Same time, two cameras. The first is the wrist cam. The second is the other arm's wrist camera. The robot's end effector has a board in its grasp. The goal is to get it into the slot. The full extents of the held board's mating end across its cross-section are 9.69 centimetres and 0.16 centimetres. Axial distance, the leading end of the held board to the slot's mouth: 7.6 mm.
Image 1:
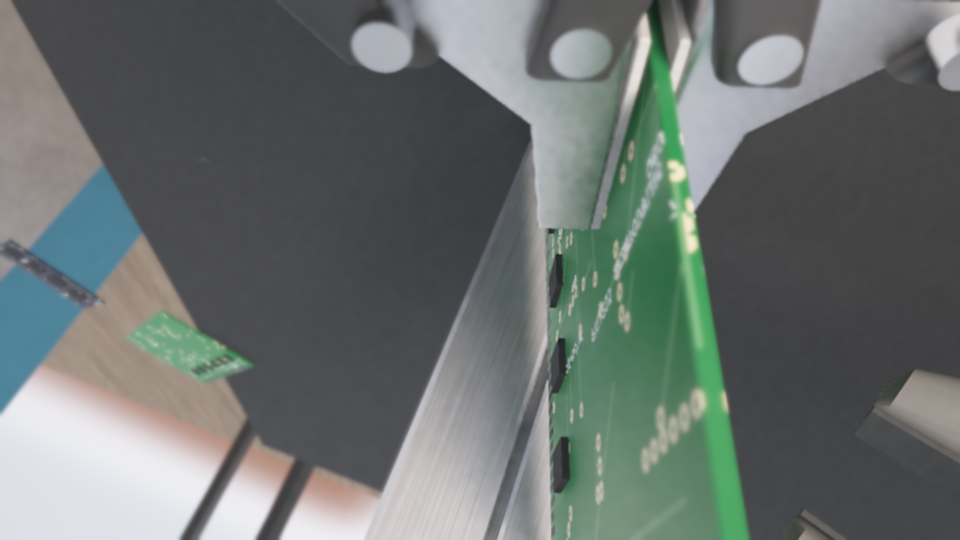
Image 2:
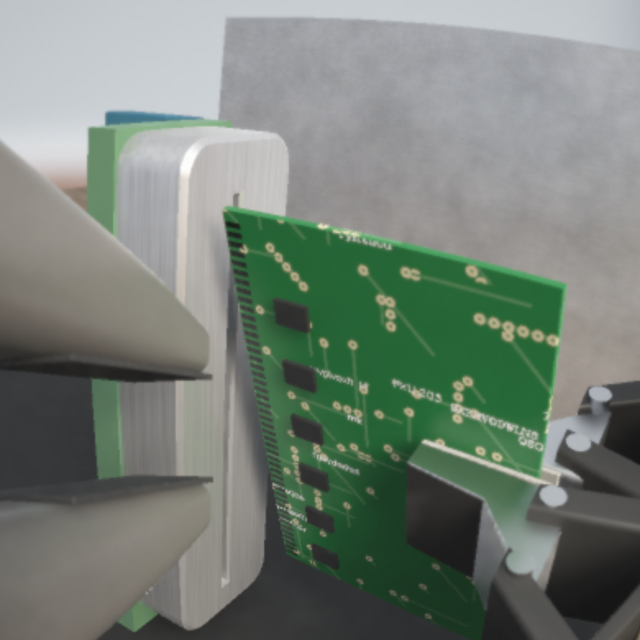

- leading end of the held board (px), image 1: [551, 314]
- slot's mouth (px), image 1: [557, 327]
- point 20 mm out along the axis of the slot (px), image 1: [572, 266]
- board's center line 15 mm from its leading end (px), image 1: [565, 268]
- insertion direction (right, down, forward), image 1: [-0.01, 0.55, 0.84]
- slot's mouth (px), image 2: [228, 413]
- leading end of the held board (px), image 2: [260, 411]
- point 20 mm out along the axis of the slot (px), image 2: [304, 441]
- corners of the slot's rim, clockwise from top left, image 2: [235, 204], [241, 203], [228, 574], [223, 578]
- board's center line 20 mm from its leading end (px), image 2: [337, 441]
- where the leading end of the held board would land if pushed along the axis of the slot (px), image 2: [233, 401]
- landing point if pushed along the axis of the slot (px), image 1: [546, 335]
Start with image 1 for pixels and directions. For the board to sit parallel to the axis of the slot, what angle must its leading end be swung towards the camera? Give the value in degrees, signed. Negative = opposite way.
0.7
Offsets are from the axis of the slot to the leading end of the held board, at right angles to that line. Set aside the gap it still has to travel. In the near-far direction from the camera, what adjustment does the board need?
Move it farther from the camera.
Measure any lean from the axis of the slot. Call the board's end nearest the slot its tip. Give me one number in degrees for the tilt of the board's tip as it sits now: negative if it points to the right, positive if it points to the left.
+2.5°
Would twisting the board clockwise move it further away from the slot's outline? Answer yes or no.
No
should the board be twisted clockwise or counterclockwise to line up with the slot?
clockwise
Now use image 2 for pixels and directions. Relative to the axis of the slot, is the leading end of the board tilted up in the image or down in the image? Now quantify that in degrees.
0.9° up
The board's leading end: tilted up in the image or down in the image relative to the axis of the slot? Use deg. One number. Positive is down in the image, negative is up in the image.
-0.9
